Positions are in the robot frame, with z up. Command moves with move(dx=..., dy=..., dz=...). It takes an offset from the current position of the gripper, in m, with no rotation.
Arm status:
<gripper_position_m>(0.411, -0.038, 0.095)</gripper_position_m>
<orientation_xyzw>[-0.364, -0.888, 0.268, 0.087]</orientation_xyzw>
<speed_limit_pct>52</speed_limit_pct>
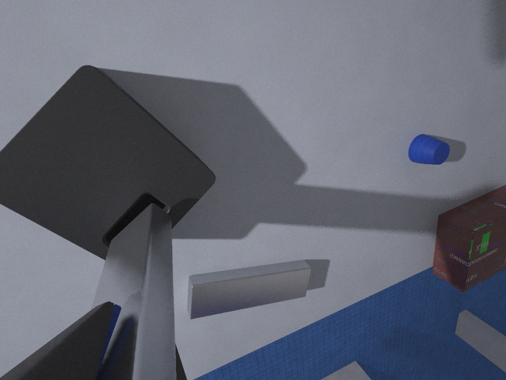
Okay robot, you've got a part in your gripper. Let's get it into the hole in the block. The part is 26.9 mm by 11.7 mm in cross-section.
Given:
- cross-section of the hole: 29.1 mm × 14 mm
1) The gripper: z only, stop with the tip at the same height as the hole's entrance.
move(dx=0.000, dy=0.000, dz=-0.005)
